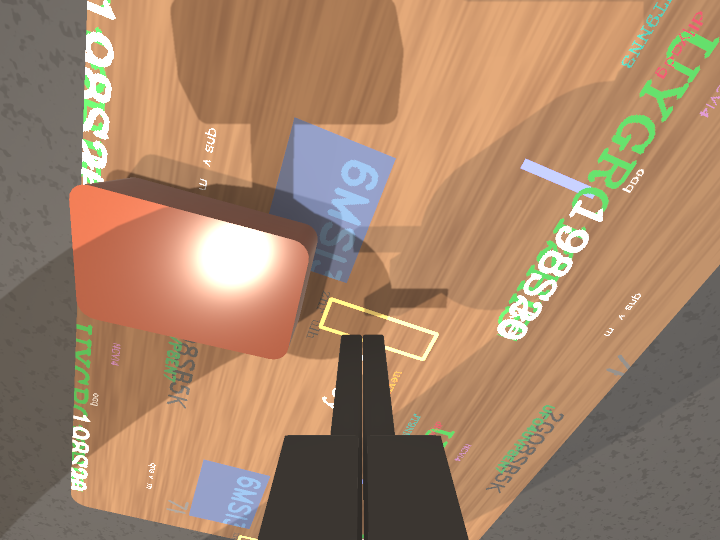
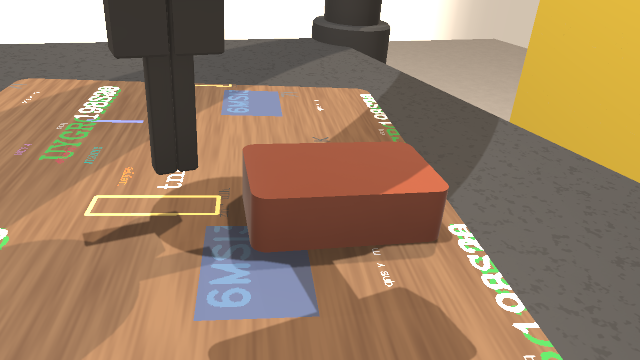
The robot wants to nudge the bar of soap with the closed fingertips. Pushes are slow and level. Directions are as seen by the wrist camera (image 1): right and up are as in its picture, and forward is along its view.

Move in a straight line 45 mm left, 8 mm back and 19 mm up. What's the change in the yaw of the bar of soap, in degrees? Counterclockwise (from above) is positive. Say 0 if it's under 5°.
0
